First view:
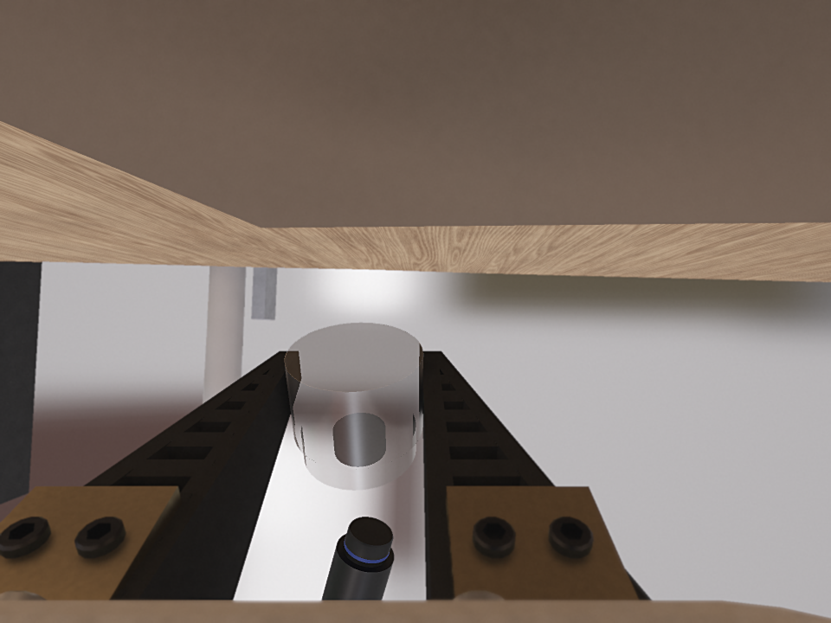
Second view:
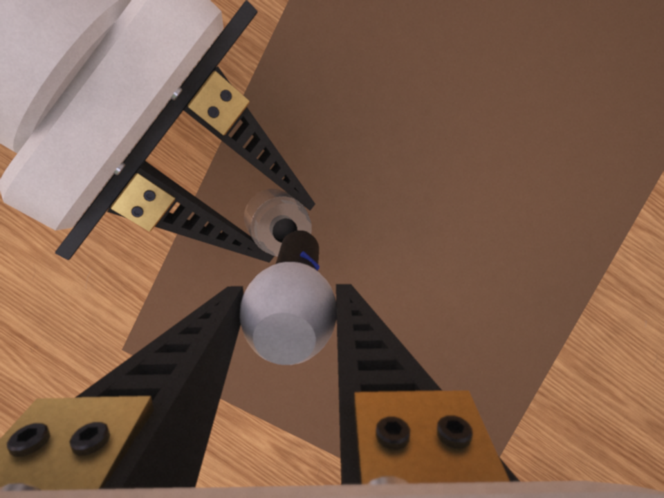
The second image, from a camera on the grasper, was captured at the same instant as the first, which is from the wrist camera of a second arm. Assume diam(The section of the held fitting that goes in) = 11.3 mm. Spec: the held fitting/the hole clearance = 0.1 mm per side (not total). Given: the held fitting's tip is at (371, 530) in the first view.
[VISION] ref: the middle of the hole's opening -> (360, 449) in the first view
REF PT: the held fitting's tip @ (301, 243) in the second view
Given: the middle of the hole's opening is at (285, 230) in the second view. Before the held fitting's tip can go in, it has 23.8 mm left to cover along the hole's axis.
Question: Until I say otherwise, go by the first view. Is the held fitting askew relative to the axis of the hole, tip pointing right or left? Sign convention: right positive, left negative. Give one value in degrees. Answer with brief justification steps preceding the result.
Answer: Tip at (371, 530)
10 mm back along its center line: (361, 566)
If it were straight, that would be at (372, 559)
The difference has a component of 12.0 px left
At about 4.07 px/mm, that's 12.0 / 4.07 = 2.9 mm
Its rear end leans asin(2.9 / 10) = 17° that way, so its tip points right
Answer: 17
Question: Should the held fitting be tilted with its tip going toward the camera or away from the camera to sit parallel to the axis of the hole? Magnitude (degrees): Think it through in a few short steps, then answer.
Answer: Tip at (371, 530)
10 mm back along its center line: (361, 566)
If it were straight, that would be at (372, 559)
The difference has a component of 7.2 px toward the camera
At about 3.51 px/mm, that's 7.2 / 3.51 = 2.1 mm
Its rear end leans asin(2.1 / 10) = 12° that way, so its tip points away from the camera
Answer: Toward, 12 deg
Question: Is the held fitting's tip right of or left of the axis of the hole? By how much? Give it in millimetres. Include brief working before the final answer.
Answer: Tip at (371, 530), hole at (360, 449)
Gap along the axis ≈ 23.8 mm
Pushed straight in, it lands at (367, 453)
Its miss has a component of 6.7 px right
Scale that way ≈ 4.52 px/mm
Offset = 6.7 / 4.52 = 1.5 mm
Answer: Right, 1.5 mm
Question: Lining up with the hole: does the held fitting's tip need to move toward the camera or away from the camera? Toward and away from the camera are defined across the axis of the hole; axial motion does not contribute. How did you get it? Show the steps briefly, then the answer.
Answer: The first view: tip at (371, 530), hole at (360, 449)
The second view: tip at (301, 243), hole at (285, 230)
Let g be the gap along the axis, d the offset away from the first view's camera, and s the offset to the right in the first view
s ≈ 1.5 mm
In the first view it looks 19.2 mm out along the axis: 0.76 g - 0.64 d + 0.01 s = 19.2
In the second view it looks 7.7 mm out along the axis: 0.39 g + 0.92 d - 0.06 s = 7.7
Solving: g = 23.9 mm, d = -1.6 mm
Answer: Away
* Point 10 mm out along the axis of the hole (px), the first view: (362, 482)
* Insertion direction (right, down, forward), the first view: [0.00, -0.91, -0.42]
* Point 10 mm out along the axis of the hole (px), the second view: (291, 237)
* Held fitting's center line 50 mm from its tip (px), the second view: (289, 310)
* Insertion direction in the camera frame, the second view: [-0.36, -0.33, 0.87]
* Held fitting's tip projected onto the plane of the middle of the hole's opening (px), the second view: (285, 226)
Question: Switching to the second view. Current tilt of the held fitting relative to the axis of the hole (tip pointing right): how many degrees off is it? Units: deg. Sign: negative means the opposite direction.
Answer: 21
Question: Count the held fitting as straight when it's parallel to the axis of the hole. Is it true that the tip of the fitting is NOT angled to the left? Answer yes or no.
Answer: yes
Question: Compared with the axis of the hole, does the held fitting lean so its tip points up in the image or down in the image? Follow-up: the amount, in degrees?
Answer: Up, 2 deg
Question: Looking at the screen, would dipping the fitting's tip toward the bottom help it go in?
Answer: Yes
